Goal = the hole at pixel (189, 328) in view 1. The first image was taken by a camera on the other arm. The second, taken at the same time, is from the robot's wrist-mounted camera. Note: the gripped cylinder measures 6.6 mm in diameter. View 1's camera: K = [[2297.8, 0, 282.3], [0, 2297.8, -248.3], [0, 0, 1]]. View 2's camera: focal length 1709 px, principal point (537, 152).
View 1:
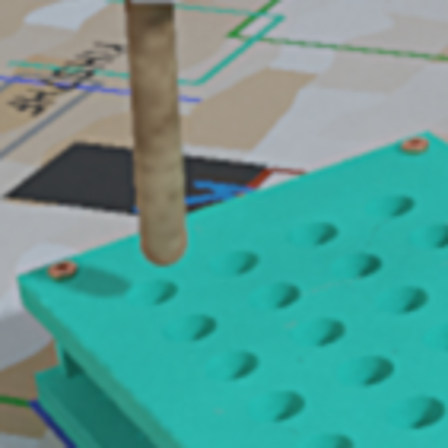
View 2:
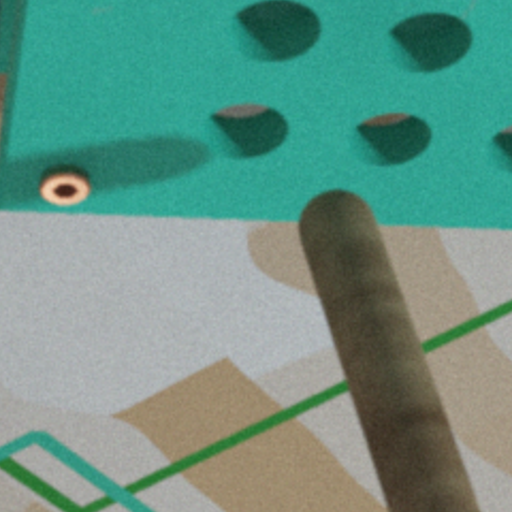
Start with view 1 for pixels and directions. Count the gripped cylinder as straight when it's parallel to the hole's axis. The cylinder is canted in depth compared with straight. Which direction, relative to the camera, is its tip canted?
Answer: Away from the camera
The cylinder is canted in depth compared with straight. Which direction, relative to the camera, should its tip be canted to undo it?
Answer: Toward the camera
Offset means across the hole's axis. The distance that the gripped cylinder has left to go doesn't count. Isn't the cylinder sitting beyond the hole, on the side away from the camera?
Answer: Yes
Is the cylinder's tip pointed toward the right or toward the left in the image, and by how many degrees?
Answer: Toward the left, 5°
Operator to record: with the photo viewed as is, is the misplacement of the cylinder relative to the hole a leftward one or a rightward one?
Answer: Leftward
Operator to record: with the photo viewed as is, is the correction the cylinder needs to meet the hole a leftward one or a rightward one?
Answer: Rightward
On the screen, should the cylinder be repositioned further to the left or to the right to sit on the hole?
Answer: It should be repositioned further to the right.
